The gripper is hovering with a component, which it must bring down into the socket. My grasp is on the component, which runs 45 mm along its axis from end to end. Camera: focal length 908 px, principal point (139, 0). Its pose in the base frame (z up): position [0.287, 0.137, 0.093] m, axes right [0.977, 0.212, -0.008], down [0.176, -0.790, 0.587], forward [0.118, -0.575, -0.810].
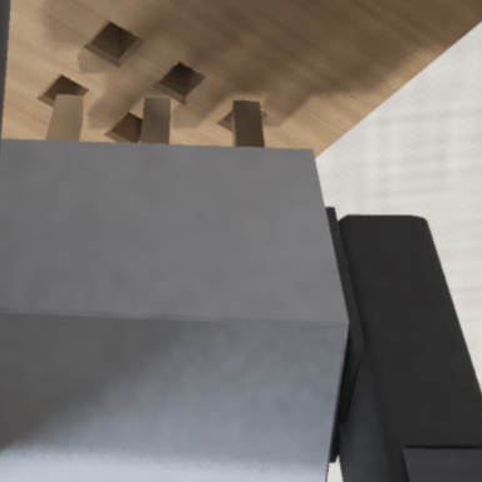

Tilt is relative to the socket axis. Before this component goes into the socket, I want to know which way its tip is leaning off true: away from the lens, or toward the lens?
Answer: Away from the lens
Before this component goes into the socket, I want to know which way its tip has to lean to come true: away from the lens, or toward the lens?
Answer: Toward the lens
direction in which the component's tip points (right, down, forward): [0.05, -0.43, 0.90]
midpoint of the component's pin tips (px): (156, 145)
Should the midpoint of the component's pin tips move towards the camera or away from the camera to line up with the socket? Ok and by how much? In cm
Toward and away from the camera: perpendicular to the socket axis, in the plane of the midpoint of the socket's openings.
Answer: towards, 0.01 cm
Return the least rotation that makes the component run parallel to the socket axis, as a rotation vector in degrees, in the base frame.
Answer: [10, 5, 0]
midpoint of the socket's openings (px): (156, 107)
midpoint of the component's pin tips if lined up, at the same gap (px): (157, 145)
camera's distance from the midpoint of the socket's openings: 13.4 cm
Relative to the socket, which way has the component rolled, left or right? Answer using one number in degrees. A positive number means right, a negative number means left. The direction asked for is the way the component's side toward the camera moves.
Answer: -37
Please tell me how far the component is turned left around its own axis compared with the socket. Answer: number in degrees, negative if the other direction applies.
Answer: 37
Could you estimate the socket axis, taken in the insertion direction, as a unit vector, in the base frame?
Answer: [0.00, 0.00, -1.00]
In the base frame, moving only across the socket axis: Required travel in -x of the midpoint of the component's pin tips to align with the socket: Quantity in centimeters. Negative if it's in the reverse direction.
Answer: 0.00
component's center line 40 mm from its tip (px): (142, 374)
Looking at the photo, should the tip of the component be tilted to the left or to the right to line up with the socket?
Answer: To the left.
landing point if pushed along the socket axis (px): (156, 108)
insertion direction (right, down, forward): [0.01, -0.59, 0.81]
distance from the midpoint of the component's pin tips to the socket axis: 0.01 cm
